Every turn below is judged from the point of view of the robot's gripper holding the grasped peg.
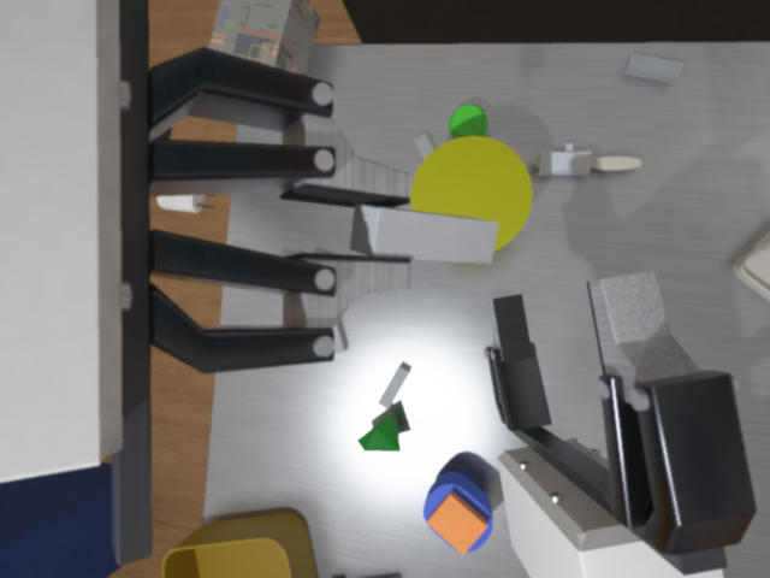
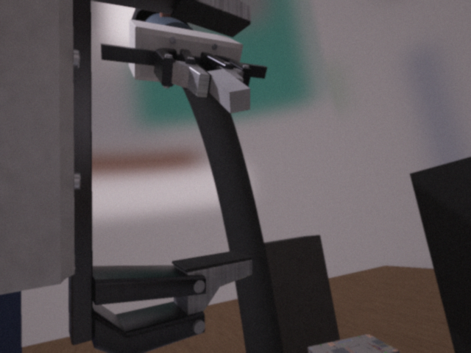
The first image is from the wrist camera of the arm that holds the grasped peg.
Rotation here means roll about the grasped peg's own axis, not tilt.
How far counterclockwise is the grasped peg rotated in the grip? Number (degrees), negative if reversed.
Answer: -14
